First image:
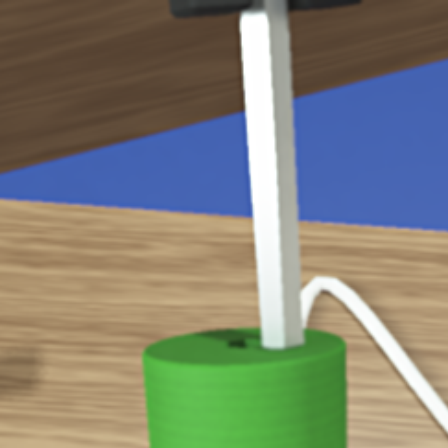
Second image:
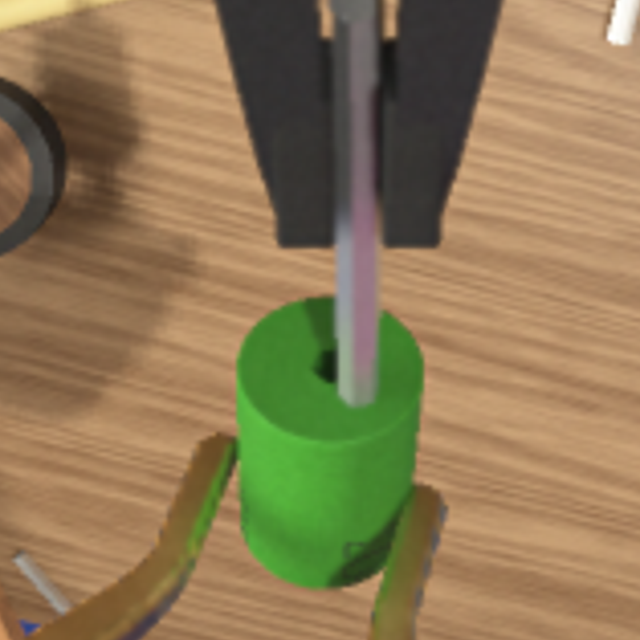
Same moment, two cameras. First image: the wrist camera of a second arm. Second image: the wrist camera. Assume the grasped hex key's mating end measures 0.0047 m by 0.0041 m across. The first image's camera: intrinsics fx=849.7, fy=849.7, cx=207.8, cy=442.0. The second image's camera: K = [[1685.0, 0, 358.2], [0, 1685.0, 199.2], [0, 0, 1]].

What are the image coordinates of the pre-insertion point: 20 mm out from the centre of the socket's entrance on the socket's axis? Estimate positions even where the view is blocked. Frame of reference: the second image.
(338, 248)
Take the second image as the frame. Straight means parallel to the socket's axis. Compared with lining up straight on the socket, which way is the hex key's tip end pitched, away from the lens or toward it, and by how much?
Away from the lens, 2°
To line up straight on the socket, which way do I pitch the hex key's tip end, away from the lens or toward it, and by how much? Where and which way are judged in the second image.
Toward the lens, 2°
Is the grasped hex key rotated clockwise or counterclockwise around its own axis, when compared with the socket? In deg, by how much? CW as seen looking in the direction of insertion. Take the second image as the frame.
Hard to tell from this view: somewhere between 22° clockwise and 7° counterclockwise. I'd look again from closer, or from another side.
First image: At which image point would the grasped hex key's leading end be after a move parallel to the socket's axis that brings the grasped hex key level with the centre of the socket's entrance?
(283, 346)
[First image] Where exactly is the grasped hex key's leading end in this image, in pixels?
(283, 345)
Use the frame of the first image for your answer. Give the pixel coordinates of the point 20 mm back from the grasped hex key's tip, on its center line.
(271, 138)
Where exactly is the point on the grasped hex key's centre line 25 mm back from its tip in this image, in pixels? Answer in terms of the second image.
(358, 249)
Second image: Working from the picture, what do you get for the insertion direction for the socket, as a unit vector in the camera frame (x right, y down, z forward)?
[-0.04, 0.69, 0.72]
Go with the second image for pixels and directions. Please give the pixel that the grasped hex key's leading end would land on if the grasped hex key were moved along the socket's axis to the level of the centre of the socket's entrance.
(358, 393)
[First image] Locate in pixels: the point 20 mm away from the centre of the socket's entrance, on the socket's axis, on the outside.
(236, 143)
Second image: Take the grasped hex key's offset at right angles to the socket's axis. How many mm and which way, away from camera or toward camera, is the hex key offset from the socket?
3.7 mm toward the camera.
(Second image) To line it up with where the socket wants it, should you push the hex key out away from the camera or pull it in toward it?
Push out
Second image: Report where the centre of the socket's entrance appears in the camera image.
(333, 365)
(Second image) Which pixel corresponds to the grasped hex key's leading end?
(358, 392)
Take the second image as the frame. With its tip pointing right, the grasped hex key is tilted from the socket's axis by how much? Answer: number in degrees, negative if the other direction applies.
2
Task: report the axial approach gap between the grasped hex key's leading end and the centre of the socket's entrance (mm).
0.2
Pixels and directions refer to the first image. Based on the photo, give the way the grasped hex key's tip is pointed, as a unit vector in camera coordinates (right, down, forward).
[0.09, 0.94, 0.34]
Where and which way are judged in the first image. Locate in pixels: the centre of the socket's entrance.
(245, 343)
